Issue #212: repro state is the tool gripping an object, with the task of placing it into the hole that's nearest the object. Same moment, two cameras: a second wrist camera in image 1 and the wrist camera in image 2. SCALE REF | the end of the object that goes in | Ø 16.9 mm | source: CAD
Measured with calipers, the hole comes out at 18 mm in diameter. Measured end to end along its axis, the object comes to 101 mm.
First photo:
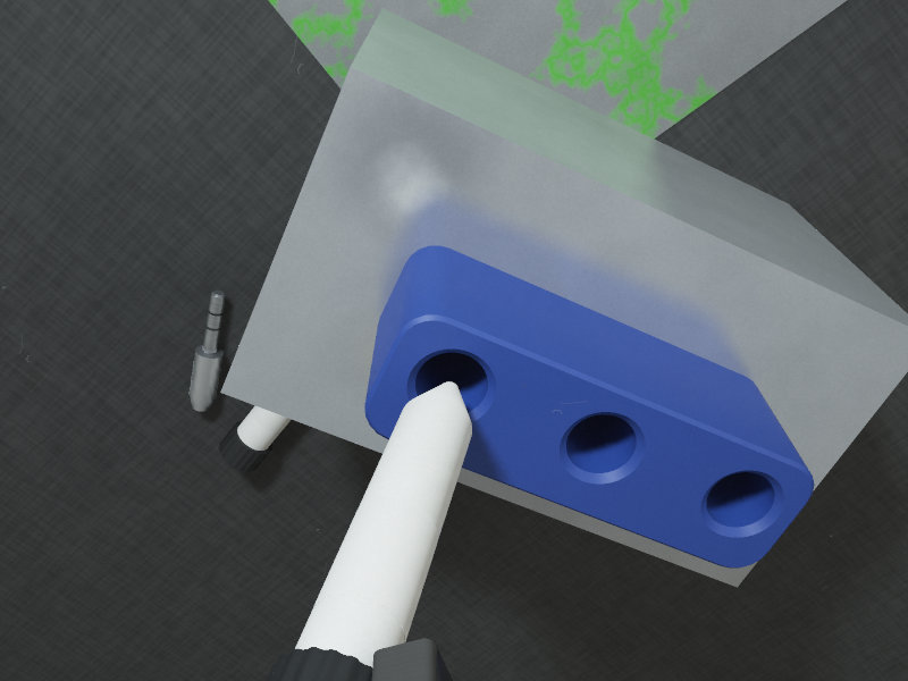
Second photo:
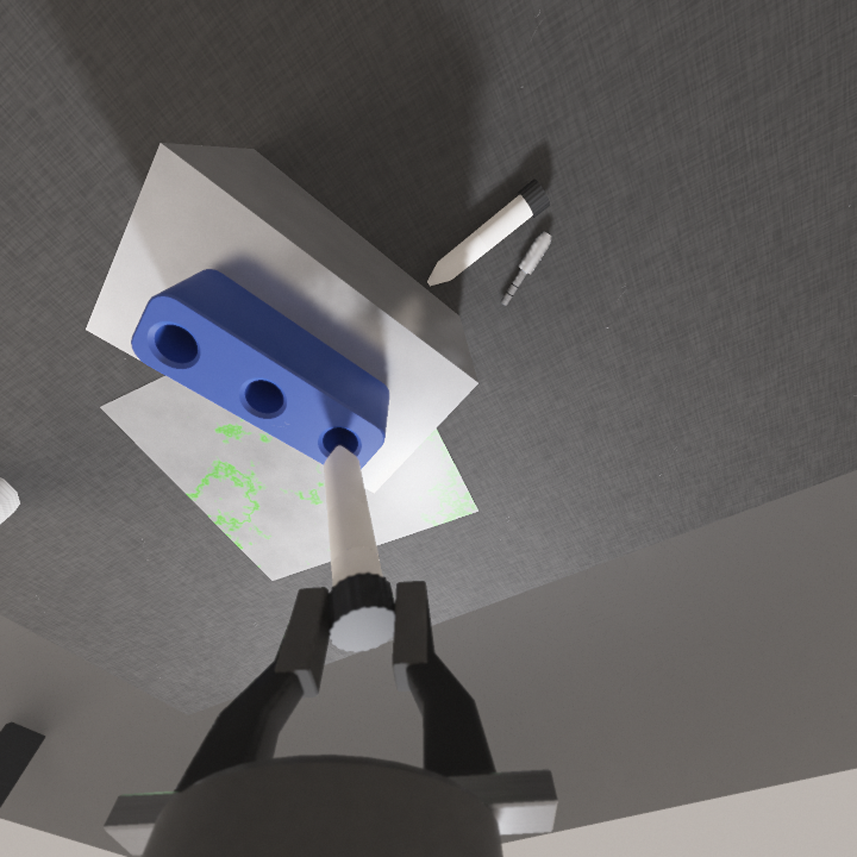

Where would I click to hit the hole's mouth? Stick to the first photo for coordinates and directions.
[451, 388]

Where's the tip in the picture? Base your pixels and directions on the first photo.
[450, 388]

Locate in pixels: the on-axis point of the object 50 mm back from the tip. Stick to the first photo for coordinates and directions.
[396, 529]

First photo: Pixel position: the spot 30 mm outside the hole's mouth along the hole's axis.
[452, 458]

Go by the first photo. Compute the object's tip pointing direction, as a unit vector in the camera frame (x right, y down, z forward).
[0.21, -0.50, 0.84]

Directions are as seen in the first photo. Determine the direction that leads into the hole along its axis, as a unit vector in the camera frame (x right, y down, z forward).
[-0.01, -0.45, 0.89]

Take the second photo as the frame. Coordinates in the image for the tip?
[339, 449]

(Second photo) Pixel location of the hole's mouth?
[339, 444]

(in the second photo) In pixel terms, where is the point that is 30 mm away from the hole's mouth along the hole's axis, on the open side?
[329, 482]

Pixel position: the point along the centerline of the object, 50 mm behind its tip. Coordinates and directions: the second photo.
[349, 516]

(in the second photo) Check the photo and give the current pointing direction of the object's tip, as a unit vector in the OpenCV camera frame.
[-0.25, -0.50, 0.83]

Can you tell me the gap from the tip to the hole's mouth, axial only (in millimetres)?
2.2 mm

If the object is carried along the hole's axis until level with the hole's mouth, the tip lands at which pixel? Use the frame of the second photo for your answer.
[340, 446]

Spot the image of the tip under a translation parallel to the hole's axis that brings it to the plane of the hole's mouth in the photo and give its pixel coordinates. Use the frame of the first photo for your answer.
[450, 384]

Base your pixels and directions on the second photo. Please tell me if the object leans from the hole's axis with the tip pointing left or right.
left

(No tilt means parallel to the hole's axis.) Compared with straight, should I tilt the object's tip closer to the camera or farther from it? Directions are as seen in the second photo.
Closer to the camera.

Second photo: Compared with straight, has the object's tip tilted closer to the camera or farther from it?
Farther from the camera.

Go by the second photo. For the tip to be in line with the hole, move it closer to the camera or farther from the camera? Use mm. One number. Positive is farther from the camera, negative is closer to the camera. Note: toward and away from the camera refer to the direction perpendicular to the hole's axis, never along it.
-1.2

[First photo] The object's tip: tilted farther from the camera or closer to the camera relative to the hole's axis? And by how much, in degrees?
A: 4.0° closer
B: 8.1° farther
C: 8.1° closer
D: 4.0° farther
A

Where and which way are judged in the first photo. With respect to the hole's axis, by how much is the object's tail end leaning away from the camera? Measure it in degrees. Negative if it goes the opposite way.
4.0
